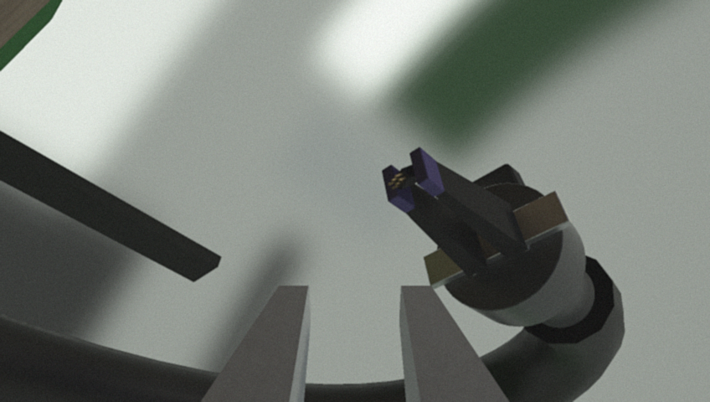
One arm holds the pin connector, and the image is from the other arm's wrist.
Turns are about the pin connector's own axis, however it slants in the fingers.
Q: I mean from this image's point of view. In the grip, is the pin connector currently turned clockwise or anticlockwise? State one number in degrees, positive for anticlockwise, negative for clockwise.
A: 18
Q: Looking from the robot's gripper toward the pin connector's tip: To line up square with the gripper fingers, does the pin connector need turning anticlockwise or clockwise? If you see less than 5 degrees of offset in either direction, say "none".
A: anticlockwise
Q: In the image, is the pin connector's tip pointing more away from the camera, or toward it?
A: toward
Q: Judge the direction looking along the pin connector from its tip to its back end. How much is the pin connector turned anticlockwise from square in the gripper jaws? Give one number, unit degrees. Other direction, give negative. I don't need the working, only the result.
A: 18
